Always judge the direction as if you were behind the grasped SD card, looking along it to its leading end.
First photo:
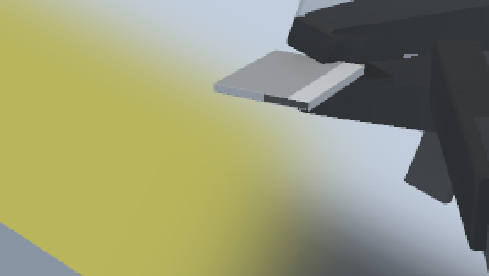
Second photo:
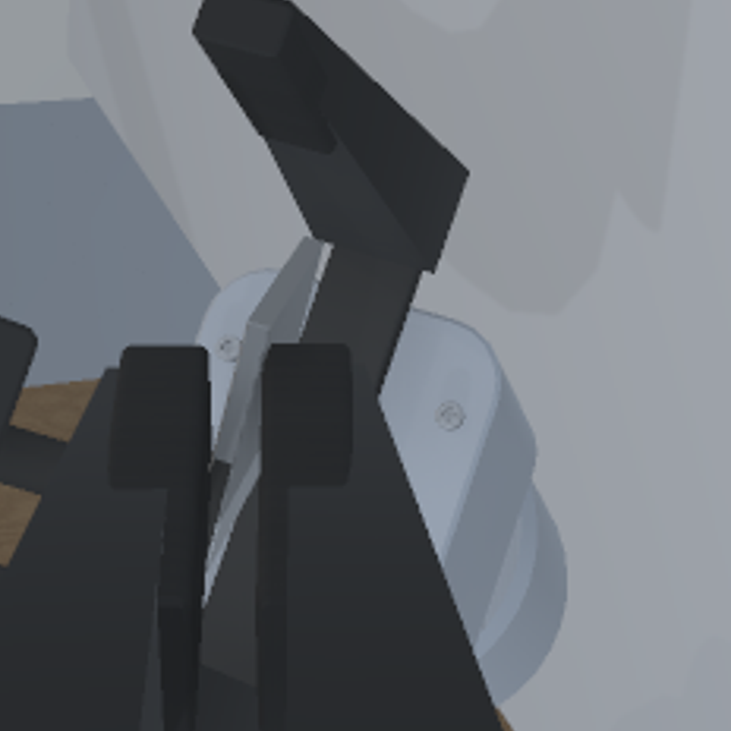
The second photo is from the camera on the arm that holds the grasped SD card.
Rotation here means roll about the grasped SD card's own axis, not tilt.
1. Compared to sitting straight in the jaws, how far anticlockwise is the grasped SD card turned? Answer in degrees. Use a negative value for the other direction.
-15
